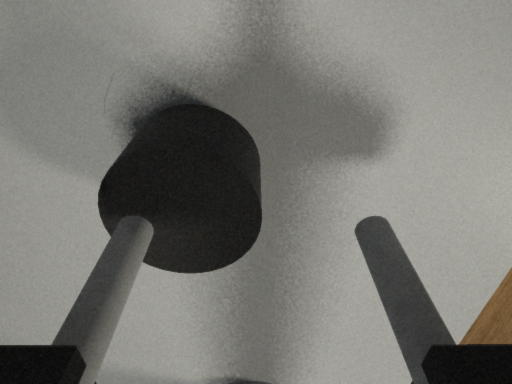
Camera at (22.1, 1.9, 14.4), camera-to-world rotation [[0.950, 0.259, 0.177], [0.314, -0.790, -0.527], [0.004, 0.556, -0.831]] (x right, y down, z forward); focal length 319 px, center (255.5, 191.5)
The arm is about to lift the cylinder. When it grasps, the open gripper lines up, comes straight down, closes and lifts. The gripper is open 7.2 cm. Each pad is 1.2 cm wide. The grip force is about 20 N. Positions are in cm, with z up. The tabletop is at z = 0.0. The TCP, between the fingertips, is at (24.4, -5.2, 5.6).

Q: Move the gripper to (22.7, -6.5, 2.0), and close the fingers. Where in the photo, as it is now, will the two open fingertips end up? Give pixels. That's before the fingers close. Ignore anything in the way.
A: (133, 189) and (288, 189)

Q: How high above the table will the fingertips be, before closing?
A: 2.0 cm

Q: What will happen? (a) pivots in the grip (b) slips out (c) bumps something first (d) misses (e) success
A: c

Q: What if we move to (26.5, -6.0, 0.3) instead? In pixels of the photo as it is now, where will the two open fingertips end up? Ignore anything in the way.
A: (219, 182) and (357, 182)

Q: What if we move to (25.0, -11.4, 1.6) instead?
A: (167, 264) and (293, 264)
